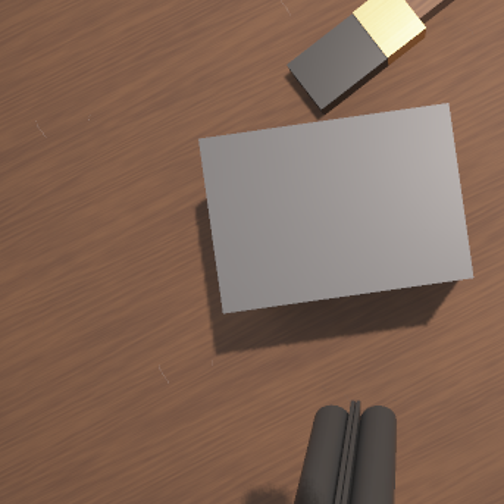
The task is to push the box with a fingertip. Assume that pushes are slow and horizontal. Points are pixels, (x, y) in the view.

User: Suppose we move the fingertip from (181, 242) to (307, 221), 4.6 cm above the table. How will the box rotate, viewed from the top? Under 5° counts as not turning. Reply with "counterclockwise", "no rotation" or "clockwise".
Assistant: no rotation
